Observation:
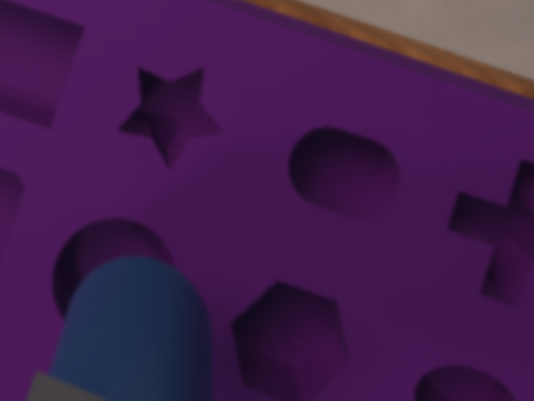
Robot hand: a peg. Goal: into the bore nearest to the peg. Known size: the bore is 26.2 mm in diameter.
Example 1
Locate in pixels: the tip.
(138, 331)
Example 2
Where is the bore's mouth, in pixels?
(114, 282)
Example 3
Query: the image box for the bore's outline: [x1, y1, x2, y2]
[52, 218, 177, 347]
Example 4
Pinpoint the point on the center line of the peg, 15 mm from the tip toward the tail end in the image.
(131, 377)
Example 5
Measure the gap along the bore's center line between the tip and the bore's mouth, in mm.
29.2 mm
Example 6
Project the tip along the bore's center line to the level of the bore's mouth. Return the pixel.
(133, 259)
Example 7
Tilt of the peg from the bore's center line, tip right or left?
Right
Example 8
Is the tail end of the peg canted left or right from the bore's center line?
Left
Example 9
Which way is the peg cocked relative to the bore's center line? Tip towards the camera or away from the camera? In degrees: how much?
0 degrees
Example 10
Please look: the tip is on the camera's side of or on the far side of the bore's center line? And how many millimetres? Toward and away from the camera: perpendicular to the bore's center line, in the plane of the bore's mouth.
Camera's side, 4.4 mm
